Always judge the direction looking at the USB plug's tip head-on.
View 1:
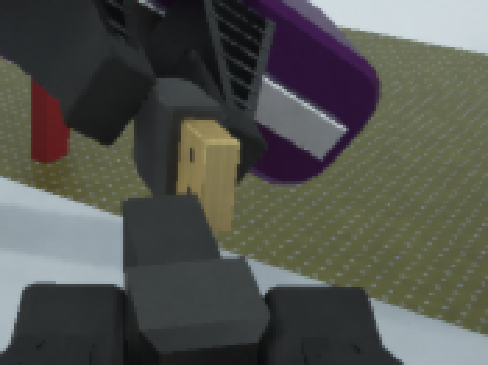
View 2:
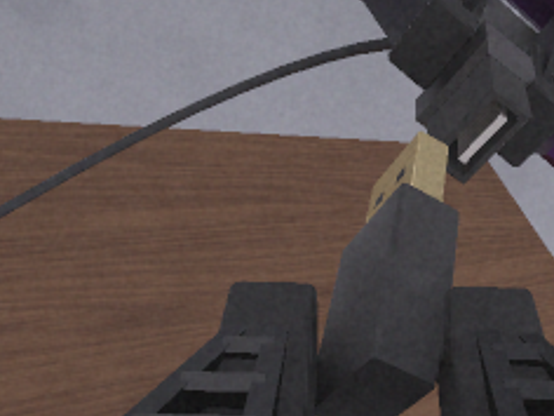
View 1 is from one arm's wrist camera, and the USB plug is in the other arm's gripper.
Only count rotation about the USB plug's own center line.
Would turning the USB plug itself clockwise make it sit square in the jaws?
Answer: Yes
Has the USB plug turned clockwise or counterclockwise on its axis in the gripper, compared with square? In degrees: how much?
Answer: Counterclockwise, 28 deg
